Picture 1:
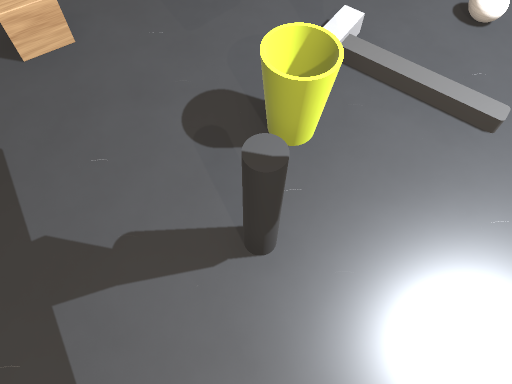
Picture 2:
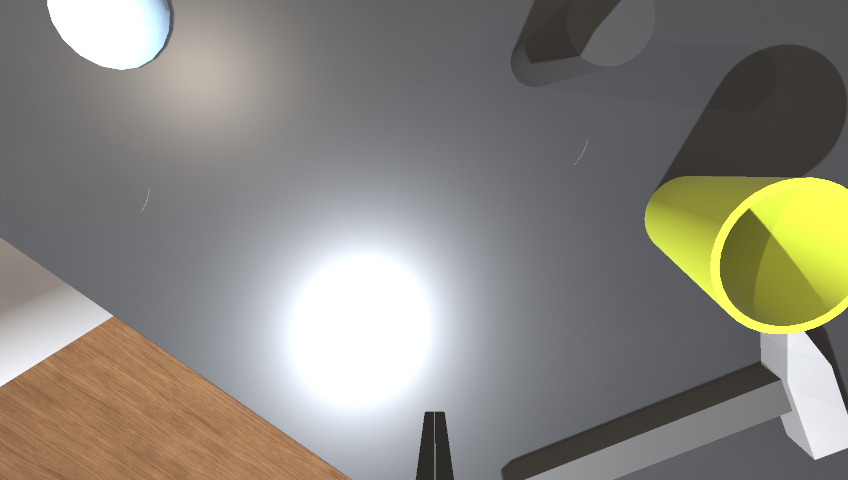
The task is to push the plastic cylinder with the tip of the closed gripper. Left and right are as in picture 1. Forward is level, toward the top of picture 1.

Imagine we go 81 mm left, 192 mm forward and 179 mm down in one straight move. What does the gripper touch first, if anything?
The cup
